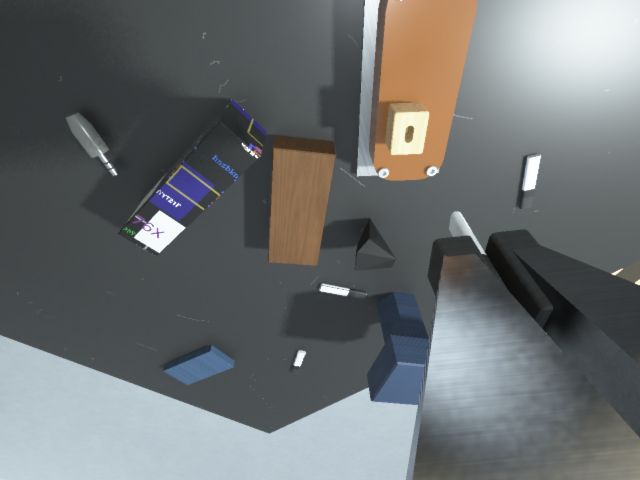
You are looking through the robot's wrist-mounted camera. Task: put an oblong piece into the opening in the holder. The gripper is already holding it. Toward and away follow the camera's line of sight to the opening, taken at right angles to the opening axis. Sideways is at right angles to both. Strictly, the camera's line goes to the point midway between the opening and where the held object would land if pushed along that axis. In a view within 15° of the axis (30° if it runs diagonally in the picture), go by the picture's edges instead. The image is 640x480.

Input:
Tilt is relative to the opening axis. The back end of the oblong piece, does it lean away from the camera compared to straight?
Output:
No
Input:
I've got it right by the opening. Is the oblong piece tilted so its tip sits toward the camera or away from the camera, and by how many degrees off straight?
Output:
Tip away from the camera, 6.4°
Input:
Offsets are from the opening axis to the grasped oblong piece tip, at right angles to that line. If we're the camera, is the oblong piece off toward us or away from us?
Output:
away from us
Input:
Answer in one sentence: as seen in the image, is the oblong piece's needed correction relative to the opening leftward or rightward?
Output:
Its needed correction is rightward.
